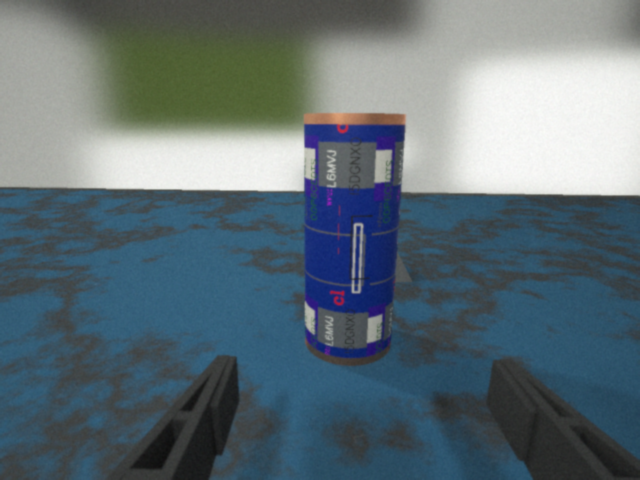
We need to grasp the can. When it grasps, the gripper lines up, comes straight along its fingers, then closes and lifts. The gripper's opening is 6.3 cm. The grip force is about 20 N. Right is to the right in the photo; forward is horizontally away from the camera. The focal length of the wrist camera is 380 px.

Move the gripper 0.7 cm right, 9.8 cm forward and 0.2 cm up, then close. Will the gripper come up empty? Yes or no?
Yes

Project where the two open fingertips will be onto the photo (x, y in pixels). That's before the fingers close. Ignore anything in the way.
(293, 249) and (419, 250)

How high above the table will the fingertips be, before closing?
6.9 cm
